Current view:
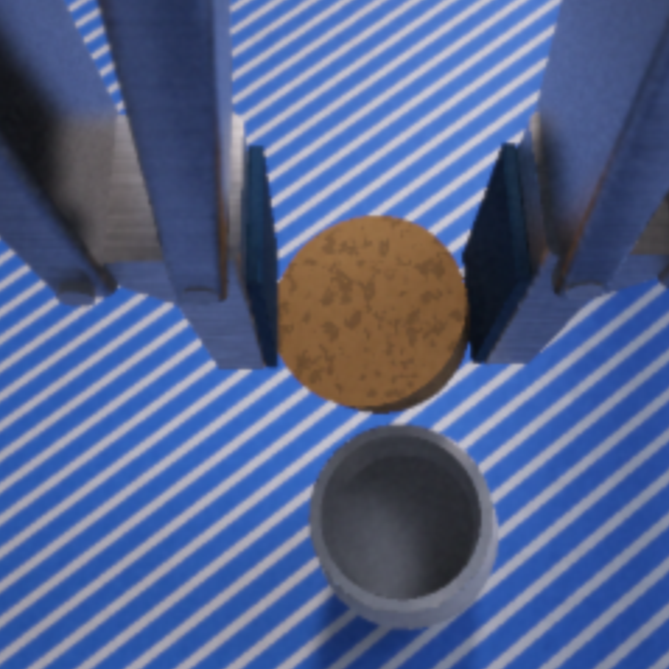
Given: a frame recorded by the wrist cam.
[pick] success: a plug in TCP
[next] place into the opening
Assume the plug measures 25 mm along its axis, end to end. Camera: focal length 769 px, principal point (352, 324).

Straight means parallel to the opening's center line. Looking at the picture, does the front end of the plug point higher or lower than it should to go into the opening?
higher
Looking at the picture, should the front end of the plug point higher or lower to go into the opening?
lower
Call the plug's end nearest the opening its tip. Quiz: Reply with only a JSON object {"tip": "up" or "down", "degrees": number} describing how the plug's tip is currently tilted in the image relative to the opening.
{"tip": "up", "degrees": 3}
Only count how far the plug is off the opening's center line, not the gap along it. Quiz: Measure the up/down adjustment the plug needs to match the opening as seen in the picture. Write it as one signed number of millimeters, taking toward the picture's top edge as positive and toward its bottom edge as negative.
-31.3 mm
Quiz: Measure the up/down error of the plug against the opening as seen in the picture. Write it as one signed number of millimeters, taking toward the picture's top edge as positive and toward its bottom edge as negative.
+31.3 mm
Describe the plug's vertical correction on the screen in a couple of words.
Move it down
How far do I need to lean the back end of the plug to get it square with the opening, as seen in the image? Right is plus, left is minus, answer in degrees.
11°
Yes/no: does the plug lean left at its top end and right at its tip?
yes
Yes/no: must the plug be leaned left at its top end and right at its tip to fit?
no
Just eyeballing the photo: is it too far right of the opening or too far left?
It's too far right.
